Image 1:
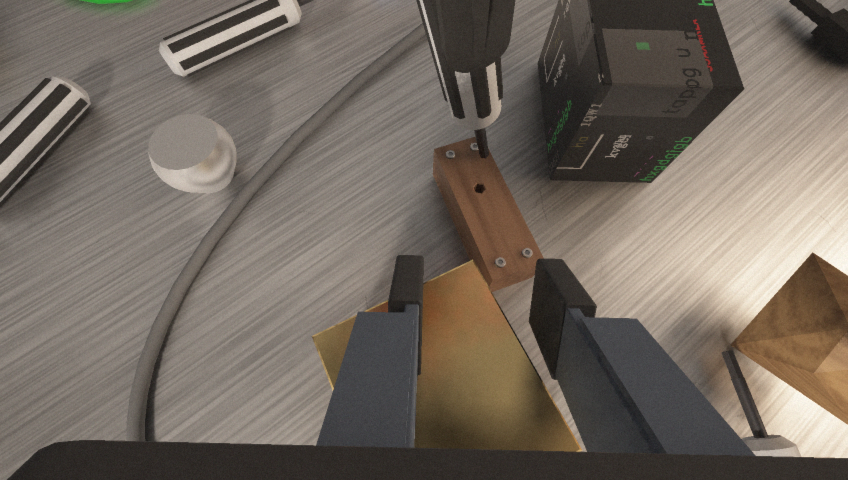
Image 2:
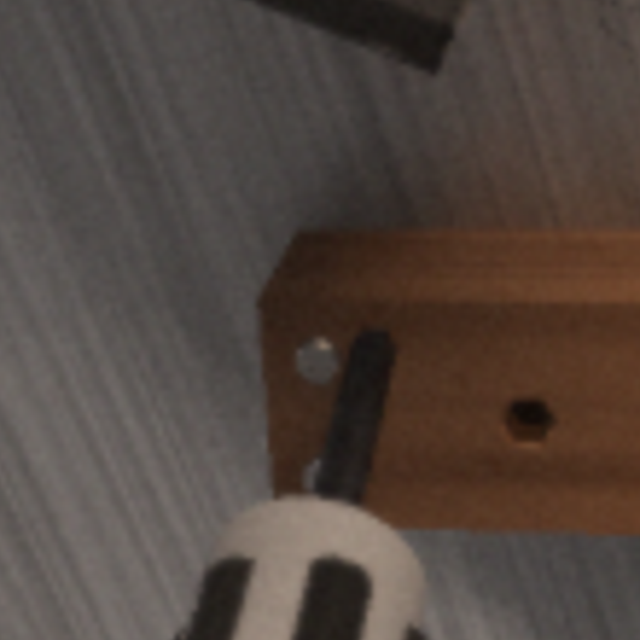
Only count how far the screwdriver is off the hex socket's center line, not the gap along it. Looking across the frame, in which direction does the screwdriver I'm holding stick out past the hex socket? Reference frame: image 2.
To the left.
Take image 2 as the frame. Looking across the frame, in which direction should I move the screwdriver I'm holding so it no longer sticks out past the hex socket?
To the right.
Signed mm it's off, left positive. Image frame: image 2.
15 mm
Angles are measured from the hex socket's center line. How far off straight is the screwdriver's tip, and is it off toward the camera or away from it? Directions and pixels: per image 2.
14°, toward the camera
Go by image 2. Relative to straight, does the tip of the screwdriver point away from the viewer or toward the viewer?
toward
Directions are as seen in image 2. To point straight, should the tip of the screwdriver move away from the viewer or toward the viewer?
away
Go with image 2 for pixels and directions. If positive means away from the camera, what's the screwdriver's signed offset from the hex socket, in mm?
-3 mm
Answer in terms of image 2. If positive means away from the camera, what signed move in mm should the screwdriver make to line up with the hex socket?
+3 mm
